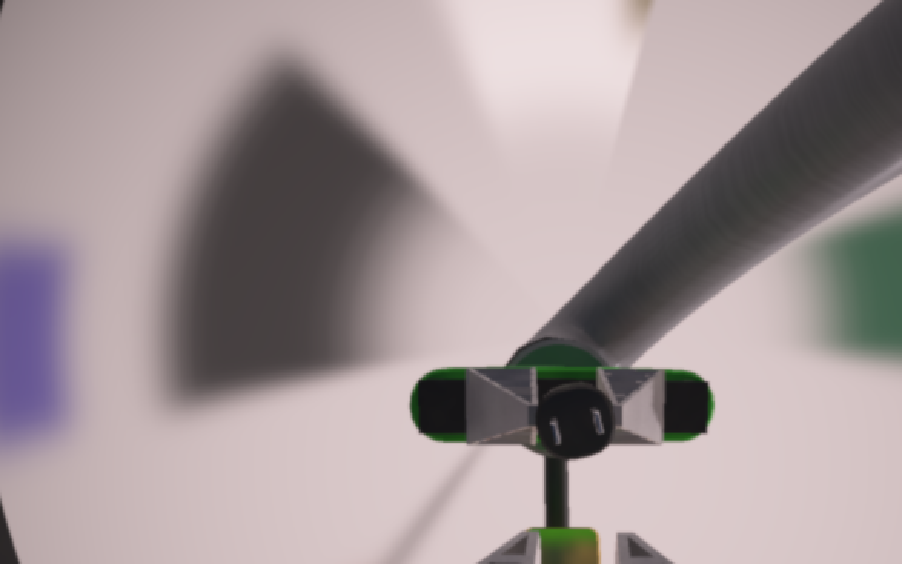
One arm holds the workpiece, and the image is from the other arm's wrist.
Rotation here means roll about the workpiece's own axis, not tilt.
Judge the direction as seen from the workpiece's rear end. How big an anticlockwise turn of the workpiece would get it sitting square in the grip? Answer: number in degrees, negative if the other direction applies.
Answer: 14
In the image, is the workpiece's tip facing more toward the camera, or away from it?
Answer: toward
